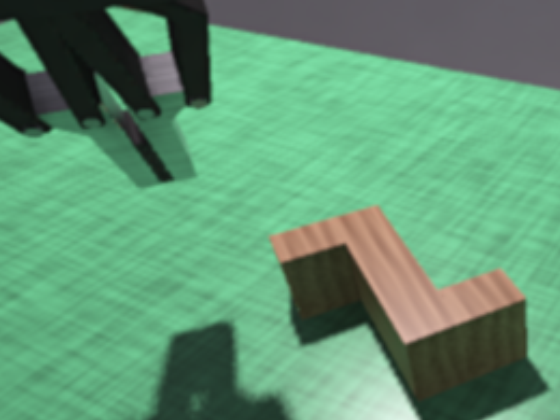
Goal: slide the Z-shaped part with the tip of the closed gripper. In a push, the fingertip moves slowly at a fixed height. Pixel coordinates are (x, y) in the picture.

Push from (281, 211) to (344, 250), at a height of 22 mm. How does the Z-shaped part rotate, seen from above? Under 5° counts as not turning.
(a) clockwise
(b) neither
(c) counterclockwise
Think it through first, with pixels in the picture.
In the picture, it goes mostly right.
The center of mass is at (396, 295). Projected to the push's height, it's at (392, 280).
The push's line passes through the center of mass.
Pushing right, through the center of mass, slides it with almost no turn.
Answer: b
